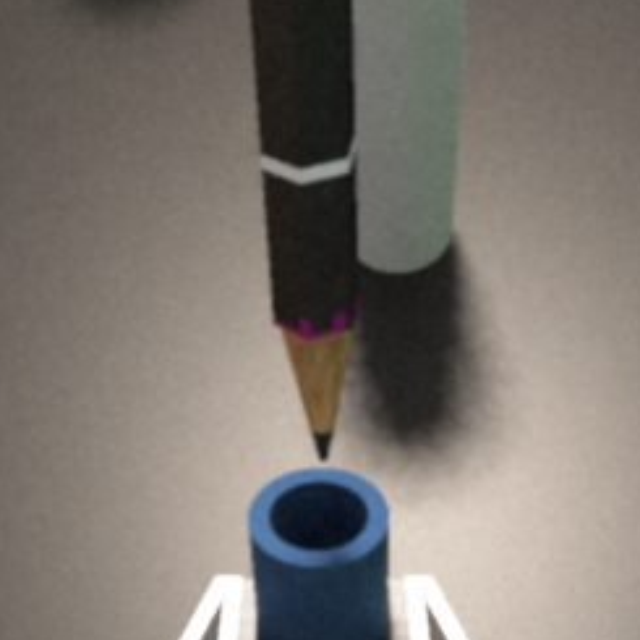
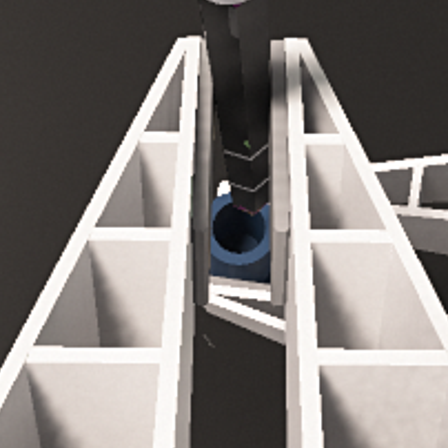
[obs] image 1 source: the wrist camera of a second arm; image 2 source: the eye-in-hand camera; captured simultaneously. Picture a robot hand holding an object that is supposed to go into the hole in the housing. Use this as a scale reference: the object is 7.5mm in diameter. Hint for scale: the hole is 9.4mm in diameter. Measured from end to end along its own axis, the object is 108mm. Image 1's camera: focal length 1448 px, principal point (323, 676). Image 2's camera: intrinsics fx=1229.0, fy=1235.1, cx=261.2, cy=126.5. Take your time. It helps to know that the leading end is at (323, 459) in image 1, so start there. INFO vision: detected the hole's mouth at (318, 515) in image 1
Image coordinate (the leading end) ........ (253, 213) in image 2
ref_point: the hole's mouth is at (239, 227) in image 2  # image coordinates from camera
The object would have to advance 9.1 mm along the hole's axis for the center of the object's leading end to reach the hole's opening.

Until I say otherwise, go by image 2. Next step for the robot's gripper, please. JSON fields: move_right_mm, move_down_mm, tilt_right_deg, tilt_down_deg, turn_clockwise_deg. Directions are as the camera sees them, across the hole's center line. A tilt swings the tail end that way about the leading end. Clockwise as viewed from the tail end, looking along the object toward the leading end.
{"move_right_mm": -2.4, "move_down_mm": 0.2, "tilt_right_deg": 2, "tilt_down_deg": -1, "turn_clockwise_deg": 0}
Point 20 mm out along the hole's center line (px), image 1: (312, 341)
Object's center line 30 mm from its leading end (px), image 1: (308, 138)
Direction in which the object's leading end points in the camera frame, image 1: [0.04, 0.67, 0.75]
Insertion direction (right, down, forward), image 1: [0.02, 0.64, 0.77]
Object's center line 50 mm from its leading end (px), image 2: (244, 123)
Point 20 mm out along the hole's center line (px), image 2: (239, 198)
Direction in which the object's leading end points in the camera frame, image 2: [0.02, 0.30, 0.95]
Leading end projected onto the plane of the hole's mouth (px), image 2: (252, 226)
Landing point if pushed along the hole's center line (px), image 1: (325, 532)
